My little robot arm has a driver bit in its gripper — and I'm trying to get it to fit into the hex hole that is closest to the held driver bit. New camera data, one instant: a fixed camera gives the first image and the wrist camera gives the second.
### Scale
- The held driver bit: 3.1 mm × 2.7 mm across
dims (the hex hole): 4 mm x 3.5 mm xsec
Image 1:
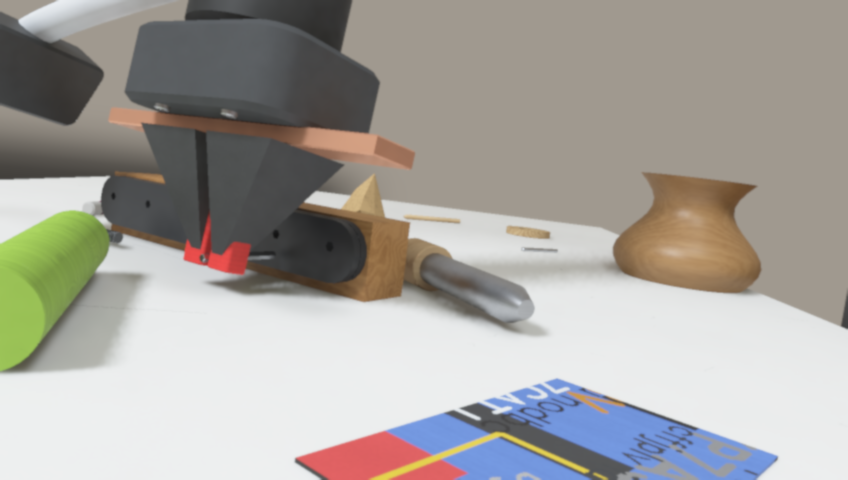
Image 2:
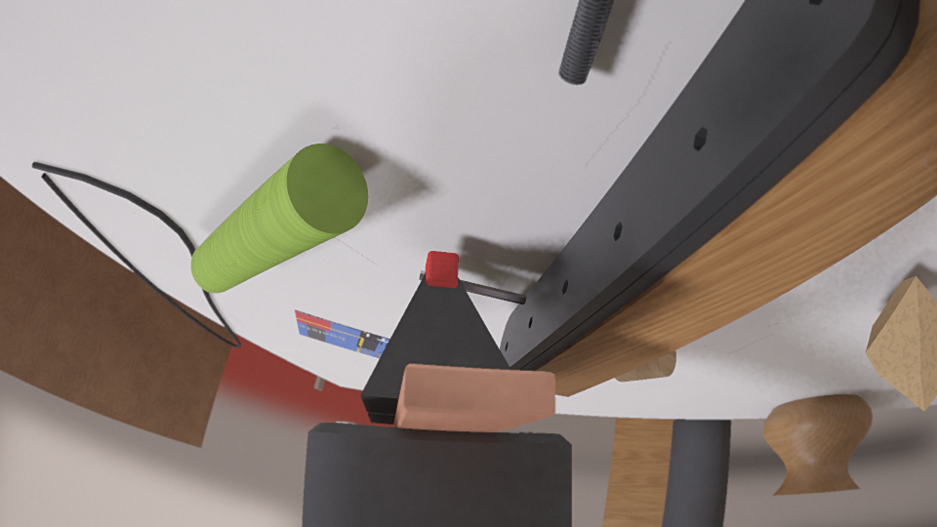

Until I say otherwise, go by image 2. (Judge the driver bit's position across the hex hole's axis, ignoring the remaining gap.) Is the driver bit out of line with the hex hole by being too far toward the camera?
No

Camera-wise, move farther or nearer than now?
Nearer

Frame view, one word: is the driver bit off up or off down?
up
